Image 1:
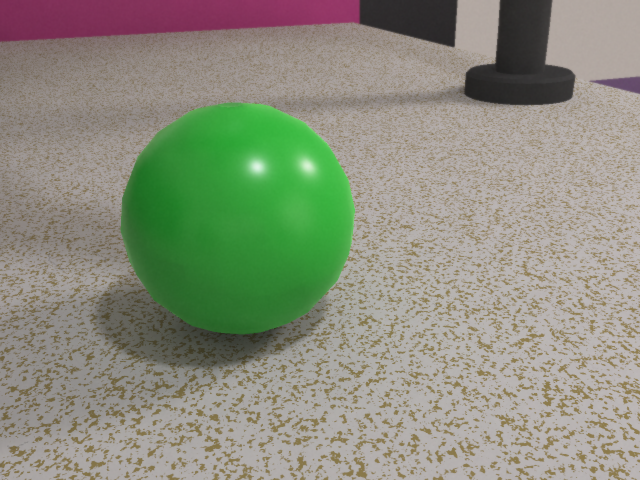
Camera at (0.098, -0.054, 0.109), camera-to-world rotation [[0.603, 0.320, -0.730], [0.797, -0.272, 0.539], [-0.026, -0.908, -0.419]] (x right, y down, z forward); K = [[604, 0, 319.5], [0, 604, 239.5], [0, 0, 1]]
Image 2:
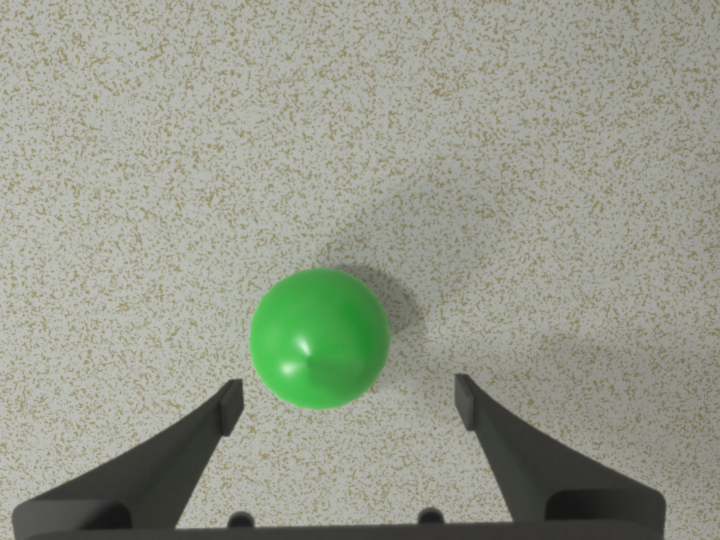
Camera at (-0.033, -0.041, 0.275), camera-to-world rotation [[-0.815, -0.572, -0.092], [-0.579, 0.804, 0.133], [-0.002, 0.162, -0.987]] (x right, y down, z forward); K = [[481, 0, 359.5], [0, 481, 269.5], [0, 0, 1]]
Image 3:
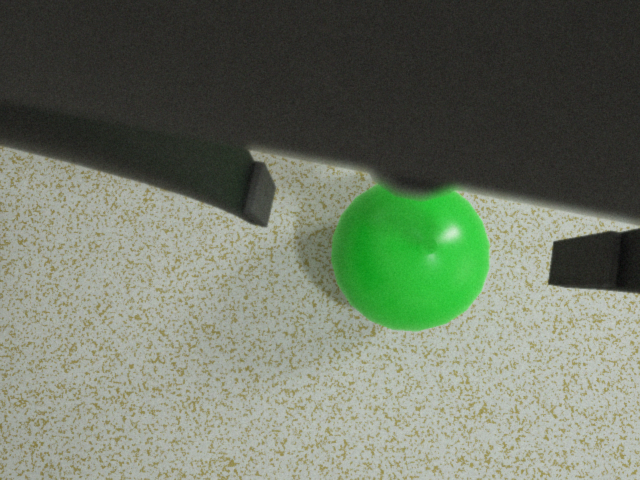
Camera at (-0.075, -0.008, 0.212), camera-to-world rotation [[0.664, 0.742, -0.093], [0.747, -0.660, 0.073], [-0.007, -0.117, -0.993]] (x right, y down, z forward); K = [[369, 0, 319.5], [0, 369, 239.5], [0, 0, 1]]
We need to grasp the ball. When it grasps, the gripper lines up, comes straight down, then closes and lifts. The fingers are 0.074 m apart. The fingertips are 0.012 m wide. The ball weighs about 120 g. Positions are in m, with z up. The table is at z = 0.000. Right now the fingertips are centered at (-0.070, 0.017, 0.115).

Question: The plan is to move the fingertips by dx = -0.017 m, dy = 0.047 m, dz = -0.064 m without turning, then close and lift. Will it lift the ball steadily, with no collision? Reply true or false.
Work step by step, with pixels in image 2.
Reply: Open fingertips: (251, 431) and (399, 428)
Their height above the table: 0.051 m
Way in: clear.
Between the pads: nothing. They close 0.005 m to the side of it.
Answer: false

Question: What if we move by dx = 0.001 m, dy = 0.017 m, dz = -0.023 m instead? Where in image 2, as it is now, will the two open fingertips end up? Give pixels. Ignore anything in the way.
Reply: (231, 400) and (415, 396)

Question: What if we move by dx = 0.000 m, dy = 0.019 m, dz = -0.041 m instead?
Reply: (242, 387) and (410, 383)

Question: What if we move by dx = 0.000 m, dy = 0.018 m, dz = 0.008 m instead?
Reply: (209, 443) and (427, 438)

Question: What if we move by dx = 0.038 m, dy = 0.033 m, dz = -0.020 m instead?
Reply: (131, 383) and (318, 379)
